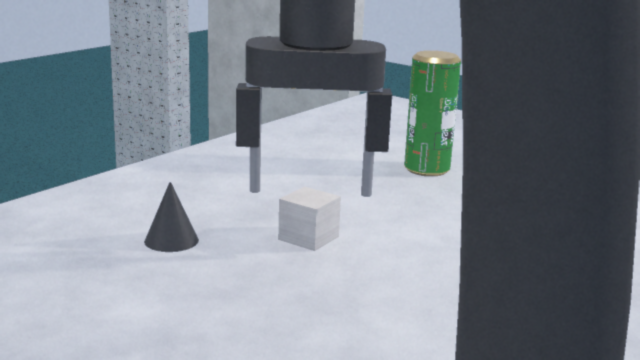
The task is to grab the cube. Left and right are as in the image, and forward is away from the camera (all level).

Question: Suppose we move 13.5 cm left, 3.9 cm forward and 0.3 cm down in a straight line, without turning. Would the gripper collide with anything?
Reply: No
